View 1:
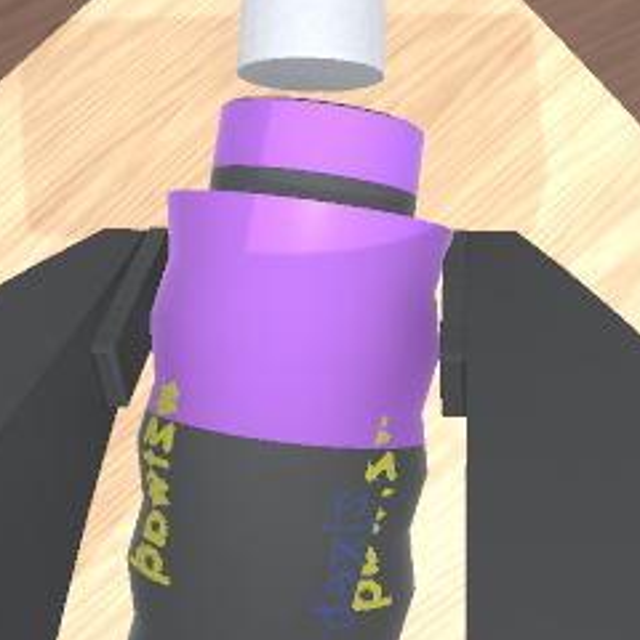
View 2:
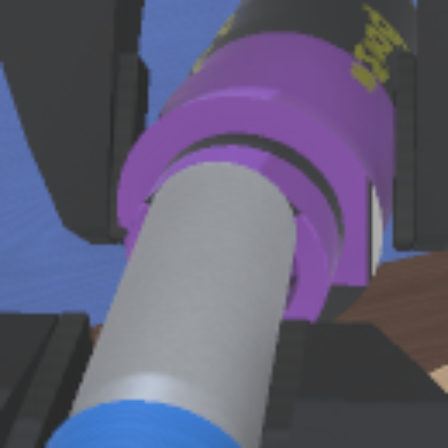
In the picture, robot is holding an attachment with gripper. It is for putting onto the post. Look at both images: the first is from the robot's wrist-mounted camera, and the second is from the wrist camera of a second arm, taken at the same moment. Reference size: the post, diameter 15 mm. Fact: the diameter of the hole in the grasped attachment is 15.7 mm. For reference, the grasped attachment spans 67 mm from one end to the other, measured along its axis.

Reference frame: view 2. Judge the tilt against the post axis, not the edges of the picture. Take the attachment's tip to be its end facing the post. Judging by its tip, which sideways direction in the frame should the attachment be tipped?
Right

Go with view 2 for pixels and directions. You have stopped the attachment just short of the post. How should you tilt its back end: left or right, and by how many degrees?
Left, 6.1°

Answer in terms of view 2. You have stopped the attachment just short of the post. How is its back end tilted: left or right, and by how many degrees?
Right, 6.1°

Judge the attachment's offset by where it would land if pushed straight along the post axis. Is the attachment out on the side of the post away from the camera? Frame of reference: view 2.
Yes

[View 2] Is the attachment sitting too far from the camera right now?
Yes

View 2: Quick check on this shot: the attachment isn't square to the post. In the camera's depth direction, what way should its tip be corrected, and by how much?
Toward the camera, 2.6°

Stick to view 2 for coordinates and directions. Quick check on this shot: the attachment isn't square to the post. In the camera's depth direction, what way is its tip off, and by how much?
Away from the camera, 2.6°
